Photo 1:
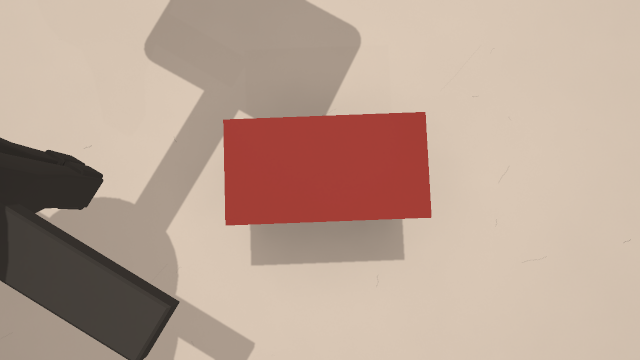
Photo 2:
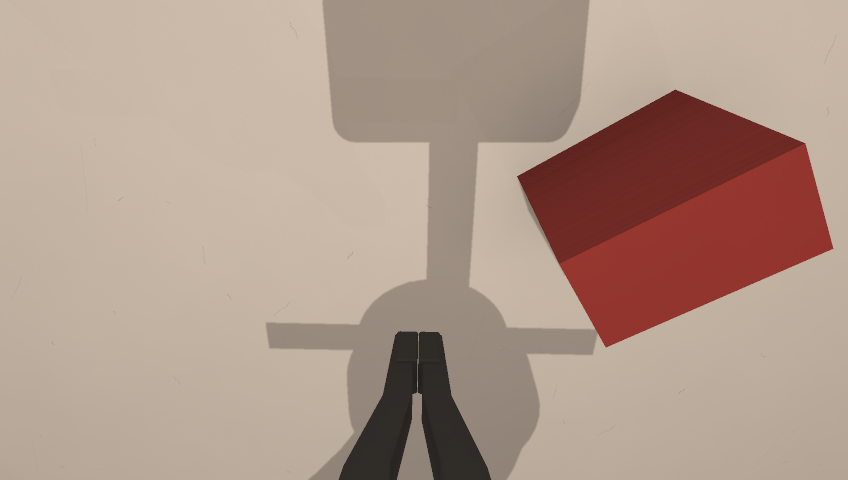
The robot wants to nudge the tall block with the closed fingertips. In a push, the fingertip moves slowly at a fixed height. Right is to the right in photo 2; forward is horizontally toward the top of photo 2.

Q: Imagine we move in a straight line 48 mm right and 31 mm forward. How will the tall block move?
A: It slides along with almost no turn.

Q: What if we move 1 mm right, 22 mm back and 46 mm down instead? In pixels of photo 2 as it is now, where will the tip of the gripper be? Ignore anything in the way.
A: (423, 319)

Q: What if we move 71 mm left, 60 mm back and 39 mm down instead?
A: (265, 395)

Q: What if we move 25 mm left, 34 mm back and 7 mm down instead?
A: (351, 405)

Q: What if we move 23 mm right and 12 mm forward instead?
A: (490, 318)
